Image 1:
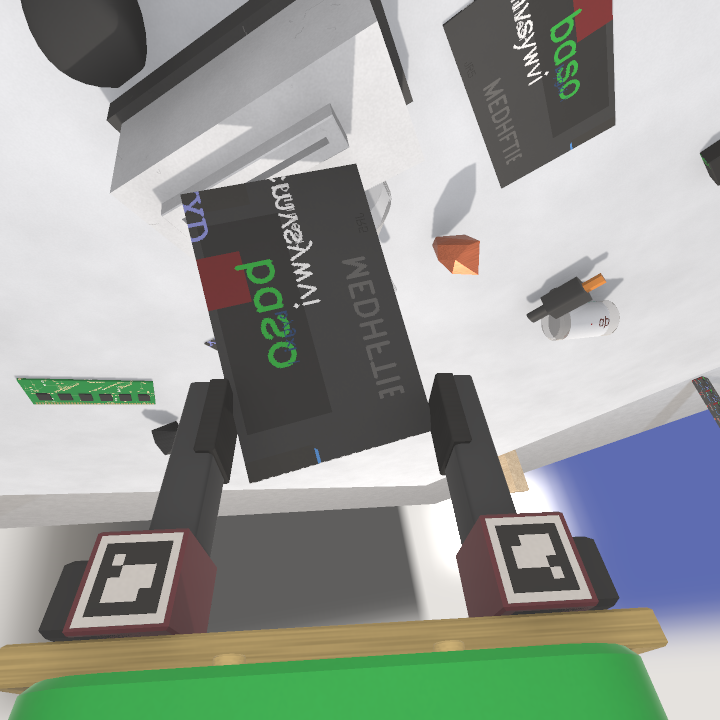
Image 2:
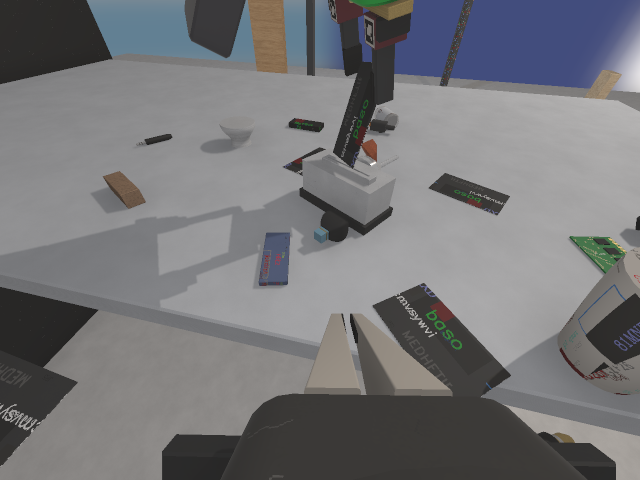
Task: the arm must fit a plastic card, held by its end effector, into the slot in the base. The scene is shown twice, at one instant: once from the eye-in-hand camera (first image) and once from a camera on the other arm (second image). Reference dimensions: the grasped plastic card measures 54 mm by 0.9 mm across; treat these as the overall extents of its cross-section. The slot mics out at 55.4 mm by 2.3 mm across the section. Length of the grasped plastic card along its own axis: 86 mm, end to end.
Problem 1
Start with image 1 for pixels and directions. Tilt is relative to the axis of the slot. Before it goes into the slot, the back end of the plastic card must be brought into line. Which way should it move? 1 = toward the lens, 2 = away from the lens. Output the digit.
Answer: 1

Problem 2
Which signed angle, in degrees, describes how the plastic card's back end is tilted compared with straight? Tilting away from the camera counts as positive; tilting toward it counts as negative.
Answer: +19°

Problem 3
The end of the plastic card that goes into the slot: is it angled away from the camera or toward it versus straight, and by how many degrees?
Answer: Toward the camera, 19°

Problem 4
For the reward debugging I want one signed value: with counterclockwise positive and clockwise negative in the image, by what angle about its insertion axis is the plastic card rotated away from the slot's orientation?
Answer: -28°

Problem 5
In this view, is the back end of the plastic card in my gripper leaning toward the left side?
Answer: No

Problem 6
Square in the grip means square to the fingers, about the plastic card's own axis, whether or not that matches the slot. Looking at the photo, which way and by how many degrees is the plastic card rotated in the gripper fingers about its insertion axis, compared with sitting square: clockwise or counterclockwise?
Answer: clockwise, 4°

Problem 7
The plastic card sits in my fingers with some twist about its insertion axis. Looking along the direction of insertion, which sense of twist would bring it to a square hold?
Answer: Counterclockwise

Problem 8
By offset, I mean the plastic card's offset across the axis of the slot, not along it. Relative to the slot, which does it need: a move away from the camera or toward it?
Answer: away

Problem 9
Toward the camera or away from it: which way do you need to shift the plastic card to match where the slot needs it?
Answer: Away

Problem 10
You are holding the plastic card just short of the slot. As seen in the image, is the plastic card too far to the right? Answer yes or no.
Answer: Yes

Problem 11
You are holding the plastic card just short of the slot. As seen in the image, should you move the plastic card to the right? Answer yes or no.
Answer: No
